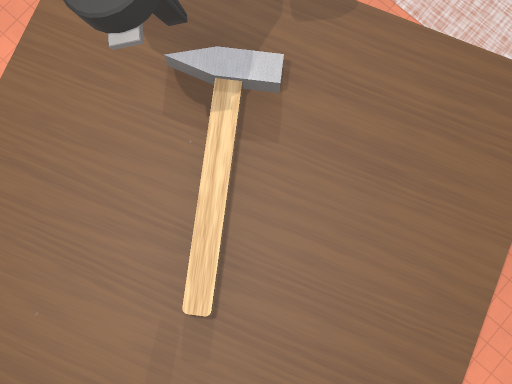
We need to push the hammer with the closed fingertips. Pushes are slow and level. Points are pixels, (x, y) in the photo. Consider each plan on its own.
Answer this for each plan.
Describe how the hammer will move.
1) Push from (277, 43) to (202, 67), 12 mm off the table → It slides, and turns counterclockwise by about 15° (seen from above).
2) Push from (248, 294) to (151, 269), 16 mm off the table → It slides, and turns clockwise by about 20° (seen from above).
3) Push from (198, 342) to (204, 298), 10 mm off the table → It slides along with almost no turn.
